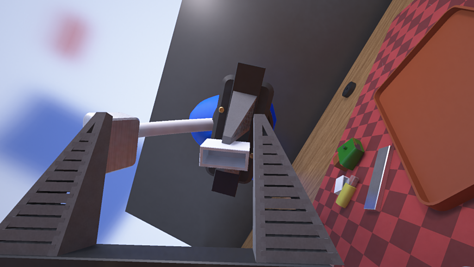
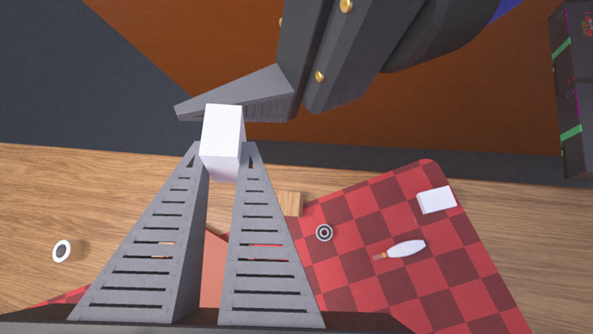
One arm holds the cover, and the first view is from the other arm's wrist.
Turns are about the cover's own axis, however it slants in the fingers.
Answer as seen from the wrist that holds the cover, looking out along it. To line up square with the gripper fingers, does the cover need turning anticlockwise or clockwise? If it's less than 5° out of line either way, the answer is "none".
anticlockwise

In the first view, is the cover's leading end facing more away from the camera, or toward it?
toward

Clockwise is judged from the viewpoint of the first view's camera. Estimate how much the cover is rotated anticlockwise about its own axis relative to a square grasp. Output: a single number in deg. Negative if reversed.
8

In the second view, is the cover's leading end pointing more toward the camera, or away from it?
away
